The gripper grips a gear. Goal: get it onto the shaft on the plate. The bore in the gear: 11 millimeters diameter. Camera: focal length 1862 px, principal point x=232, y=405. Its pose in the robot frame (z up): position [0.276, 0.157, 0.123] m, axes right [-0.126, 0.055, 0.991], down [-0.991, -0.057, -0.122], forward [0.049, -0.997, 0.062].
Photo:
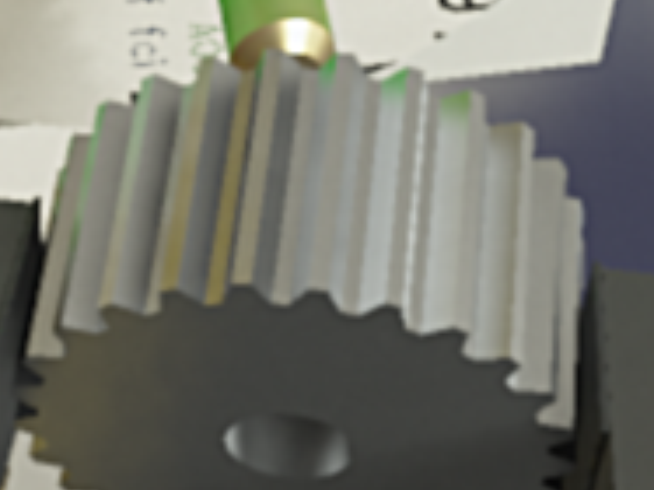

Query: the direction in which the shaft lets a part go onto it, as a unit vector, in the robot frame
[0.88, -0.47, 0.00]
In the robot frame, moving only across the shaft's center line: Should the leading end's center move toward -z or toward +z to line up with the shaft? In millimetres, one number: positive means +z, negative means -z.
0
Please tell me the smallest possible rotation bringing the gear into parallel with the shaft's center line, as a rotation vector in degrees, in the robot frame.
[7, 13, 0]
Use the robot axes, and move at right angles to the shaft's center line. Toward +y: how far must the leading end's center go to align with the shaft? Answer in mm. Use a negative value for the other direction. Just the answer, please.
0
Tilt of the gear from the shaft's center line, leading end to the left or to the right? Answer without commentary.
Right
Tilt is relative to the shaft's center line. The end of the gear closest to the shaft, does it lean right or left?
It leans right.
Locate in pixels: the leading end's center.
x=316, y=227
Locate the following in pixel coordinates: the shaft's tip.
x=285, y=74
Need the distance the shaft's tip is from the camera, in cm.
18.5 cm
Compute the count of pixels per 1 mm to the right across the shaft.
10.2
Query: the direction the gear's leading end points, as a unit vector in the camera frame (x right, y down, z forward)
[0.12, -0.85, 0.51]
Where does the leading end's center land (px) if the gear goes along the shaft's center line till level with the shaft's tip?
x=285, y=74
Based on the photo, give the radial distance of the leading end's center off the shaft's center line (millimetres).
0 mm
